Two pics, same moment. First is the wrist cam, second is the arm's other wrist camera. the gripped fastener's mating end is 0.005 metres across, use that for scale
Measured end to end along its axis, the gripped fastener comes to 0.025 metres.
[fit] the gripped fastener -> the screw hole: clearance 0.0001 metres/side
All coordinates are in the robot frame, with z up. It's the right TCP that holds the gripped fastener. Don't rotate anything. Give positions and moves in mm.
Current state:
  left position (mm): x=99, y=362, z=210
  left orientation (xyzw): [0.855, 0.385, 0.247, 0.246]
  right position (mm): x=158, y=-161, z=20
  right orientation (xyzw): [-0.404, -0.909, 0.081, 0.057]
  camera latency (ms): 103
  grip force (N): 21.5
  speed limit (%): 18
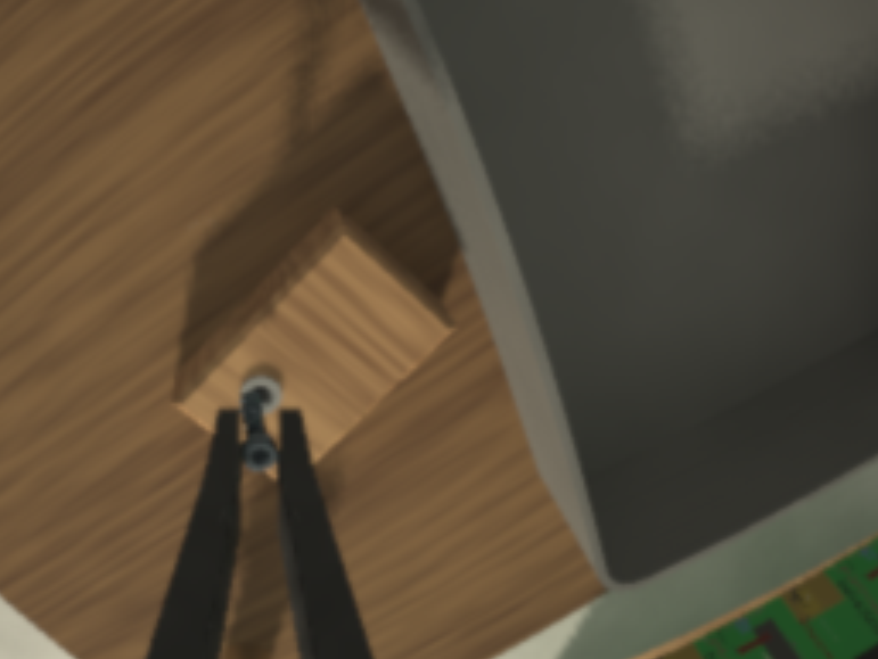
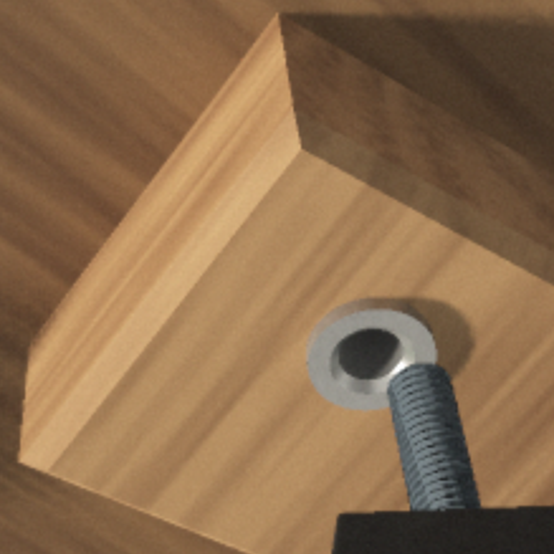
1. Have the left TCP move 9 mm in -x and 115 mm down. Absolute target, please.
x=90, y=362, z=95

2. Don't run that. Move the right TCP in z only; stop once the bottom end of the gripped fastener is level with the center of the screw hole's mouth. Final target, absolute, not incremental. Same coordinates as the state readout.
x=158, y=-161, z=13
